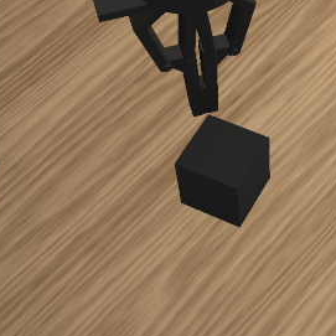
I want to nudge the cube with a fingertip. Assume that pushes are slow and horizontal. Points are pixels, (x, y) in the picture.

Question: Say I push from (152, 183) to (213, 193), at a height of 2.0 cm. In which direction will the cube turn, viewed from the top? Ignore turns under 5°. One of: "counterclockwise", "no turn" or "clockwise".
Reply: counterclockwise

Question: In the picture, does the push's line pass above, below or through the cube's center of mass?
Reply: Below it

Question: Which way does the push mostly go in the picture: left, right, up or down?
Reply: right
